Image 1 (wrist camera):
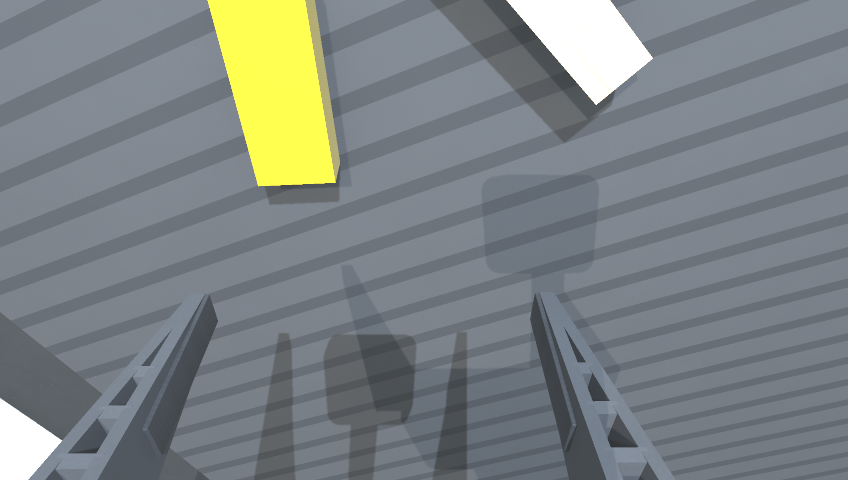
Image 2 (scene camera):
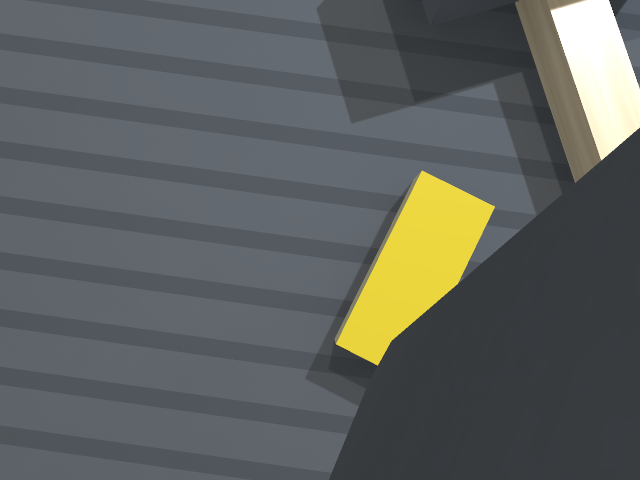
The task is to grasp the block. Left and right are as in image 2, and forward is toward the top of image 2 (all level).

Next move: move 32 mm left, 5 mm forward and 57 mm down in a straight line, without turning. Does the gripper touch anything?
No.
